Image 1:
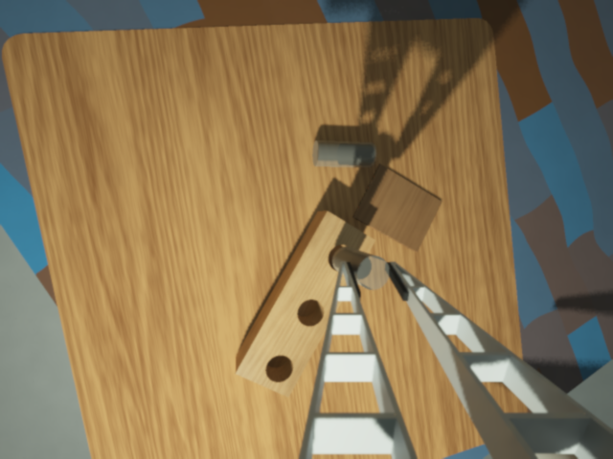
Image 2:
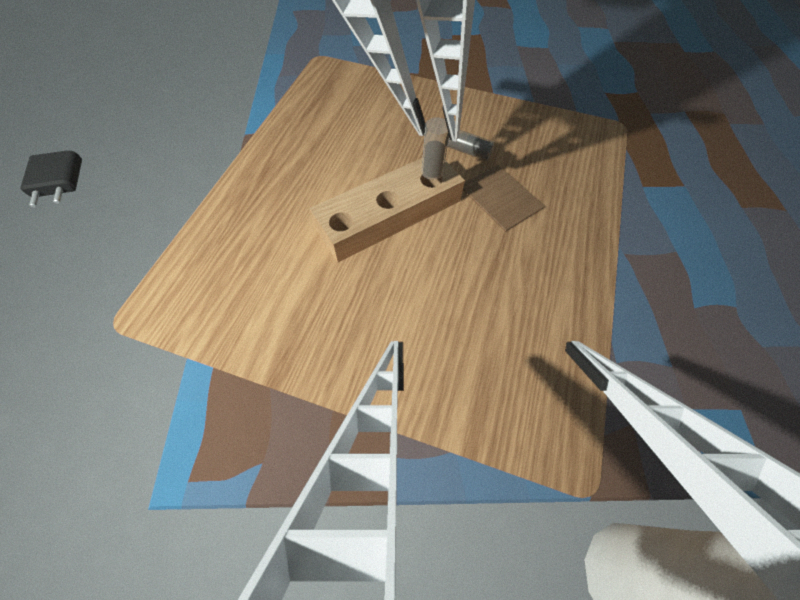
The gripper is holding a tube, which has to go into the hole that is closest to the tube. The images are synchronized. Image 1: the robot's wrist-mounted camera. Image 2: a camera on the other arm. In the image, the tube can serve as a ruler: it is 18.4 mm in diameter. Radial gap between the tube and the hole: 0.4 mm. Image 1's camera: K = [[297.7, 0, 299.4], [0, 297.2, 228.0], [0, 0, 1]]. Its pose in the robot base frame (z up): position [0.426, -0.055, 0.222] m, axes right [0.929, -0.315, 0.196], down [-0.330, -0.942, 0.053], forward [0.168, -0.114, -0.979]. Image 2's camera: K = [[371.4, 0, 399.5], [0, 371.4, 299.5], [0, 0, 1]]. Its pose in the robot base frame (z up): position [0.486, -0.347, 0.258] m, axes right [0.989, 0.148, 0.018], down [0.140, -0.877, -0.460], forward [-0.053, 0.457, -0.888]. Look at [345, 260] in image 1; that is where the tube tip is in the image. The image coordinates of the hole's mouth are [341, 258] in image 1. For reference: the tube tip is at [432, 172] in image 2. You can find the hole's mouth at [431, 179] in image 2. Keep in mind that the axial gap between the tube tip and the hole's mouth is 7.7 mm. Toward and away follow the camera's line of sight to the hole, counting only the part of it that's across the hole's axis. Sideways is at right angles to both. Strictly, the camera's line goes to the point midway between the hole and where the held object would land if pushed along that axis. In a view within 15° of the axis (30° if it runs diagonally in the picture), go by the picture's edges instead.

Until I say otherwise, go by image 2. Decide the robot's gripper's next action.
It's lined up and straight, so guide it straight in.
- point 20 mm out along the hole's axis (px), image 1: [351, 263]
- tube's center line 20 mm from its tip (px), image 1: [356, 265]
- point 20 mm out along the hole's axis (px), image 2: [433, 160]
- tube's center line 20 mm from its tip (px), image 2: [434, 152]
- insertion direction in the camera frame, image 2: [-0.02, 0.46, 0.89]
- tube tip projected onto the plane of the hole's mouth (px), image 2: [431, 179]
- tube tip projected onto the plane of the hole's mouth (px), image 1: [341, 258]

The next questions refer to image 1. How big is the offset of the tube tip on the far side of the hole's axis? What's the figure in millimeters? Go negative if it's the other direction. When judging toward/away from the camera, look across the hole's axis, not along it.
0
